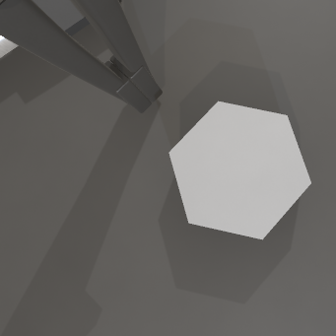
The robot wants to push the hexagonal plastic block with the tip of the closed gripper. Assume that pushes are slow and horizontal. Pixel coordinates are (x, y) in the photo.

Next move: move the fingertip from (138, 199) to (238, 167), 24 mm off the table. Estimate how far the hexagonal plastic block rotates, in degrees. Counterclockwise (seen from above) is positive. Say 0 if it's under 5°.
0
